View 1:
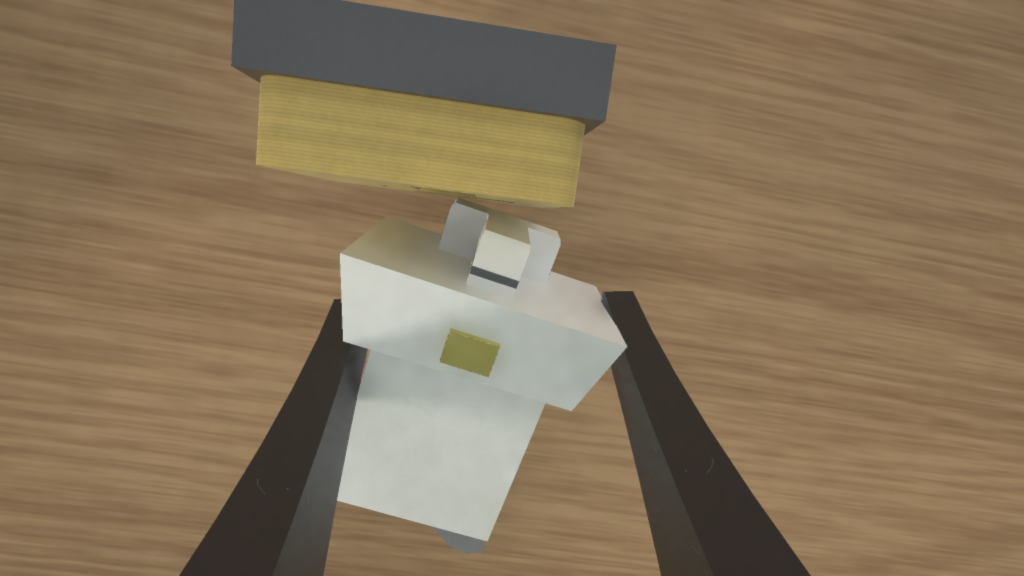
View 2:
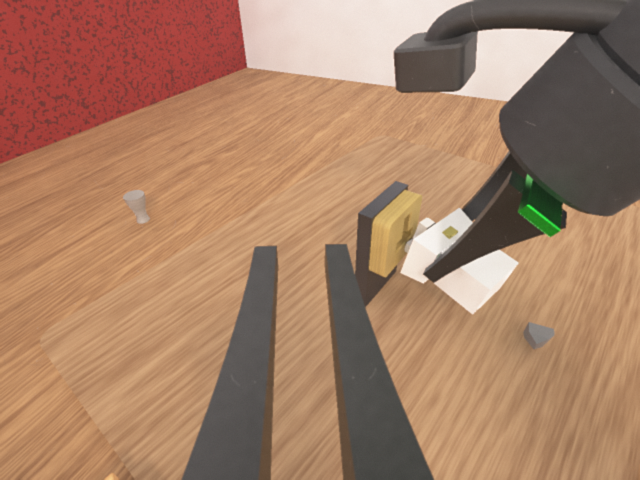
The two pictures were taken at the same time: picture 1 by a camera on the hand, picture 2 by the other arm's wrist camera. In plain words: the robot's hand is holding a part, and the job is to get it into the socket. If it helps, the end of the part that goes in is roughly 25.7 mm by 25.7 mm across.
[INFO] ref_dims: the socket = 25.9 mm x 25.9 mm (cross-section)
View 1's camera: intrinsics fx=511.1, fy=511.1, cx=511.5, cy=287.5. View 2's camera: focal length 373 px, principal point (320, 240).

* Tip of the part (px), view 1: (508, 224)
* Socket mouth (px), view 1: (447, 192)
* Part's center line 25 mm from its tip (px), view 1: (472, 328)
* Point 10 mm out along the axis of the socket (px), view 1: (441, 244)
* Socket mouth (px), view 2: (406, 230)
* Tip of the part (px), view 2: (418, 231)
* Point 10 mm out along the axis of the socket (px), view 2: (418, 235)
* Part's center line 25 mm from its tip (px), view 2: (444, 251)
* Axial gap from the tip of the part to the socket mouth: 4.7 mm
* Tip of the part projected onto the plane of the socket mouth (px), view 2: (412, 229)
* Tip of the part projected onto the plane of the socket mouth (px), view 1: (511, 202)

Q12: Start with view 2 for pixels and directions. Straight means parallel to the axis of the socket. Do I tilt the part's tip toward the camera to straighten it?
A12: Yes.

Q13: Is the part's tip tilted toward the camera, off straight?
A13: No.

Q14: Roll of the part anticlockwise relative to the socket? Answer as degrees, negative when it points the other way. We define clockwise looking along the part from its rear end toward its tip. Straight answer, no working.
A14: 1.7

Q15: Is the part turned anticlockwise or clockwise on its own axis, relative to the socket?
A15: Anticlockwise

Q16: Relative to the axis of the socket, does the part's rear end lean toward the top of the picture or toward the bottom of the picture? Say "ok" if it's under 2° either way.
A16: Down

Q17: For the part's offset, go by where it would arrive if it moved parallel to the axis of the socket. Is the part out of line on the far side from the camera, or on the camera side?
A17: On the far side from the camera, 14.7 mm.

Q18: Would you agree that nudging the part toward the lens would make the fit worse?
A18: No

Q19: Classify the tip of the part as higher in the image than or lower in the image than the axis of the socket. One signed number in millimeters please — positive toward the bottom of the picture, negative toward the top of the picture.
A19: -2.4

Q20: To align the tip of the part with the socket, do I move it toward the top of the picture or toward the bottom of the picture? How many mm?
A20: 2.4 mm down

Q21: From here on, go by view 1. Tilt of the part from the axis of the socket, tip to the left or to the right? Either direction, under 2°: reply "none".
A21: Right

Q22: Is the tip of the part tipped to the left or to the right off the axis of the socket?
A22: Right
